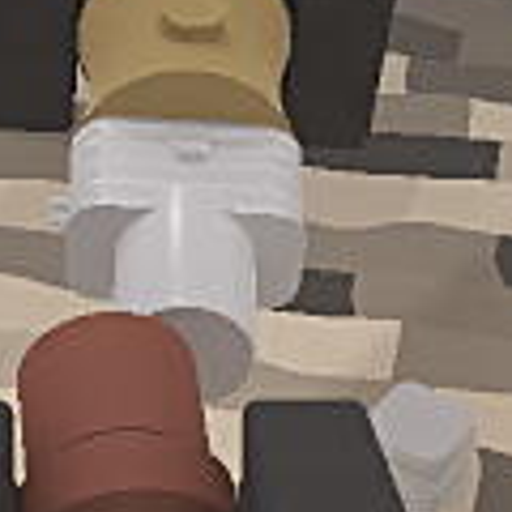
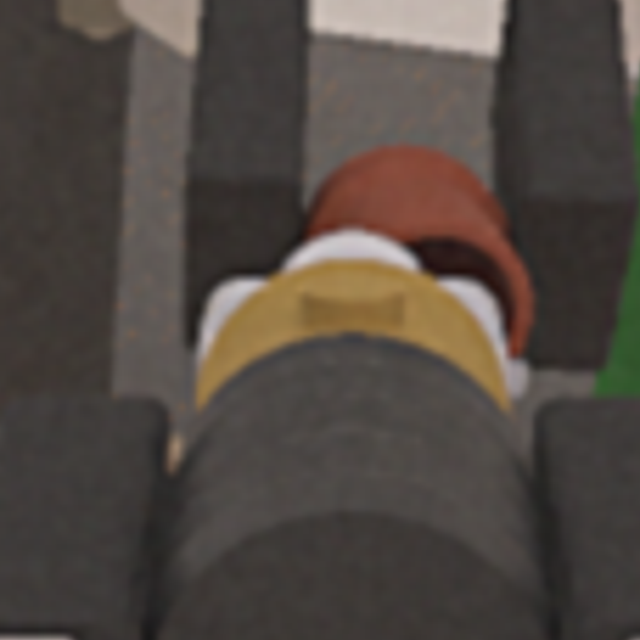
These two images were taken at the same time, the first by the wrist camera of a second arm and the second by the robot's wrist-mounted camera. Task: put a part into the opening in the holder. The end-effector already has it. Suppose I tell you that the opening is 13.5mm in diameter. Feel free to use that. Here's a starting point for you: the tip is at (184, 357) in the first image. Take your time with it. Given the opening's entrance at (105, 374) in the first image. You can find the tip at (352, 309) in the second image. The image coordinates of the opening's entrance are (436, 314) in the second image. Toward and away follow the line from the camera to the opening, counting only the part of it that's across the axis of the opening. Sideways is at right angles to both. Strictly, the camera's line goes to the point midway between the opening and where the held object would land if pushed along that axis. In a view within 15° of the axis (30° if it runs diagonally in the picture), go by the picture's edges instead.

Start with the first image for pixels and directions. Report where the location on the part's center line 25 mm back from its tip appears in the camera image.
(184, 179)
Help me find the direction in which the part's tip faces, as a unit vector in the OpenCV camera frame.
[-0.02, 0.78, -0.63]
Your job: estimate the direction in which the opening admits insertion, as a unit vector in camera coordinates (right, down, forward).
[0.10, 0.77, -0.63]
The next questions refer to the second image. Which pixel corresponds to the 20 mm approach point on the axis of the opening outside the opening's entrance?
(476, 385)
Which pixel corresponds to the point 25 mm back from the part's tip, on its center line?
(351, 401)
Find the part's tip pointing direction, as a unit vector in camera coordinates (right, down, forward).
[0.00, -0.38, 0.92]
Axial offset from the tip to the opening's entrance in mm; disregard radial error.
0.9 mm
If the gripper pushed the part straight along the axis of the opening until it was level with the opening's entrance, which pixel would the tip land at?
(350, 307)
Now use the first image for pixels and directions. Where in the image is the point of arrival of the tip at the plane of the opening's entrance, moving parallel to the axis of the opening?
(186, 364)
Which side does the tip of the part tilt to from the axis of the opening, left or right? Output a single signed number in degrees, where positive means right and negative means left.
-7
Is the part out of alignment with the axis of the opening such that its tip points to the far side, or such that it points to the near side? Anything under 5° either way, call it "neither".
neither
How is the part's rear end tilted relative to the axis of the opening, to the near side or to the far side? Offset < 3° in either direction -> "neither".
neither
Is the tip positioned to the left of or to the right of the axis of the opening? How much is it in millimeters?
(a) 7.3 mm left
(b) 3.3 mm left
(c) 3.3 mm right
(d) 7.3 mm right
d
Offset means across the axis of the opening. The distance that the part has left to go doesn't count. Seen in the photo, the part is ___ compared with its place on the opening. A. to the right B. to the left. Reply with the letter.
A
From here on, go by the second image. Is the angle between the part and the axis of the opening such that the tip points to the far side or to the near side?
Far side
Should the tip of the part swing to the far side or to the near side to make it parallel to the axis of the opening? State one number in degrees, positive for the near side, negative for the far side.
3
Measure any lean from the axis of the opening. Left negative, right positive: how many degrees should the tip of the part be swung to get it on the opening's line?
-6°
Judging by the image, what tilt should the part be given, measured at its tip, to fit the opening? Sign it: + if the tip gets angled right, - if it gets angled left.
-6°
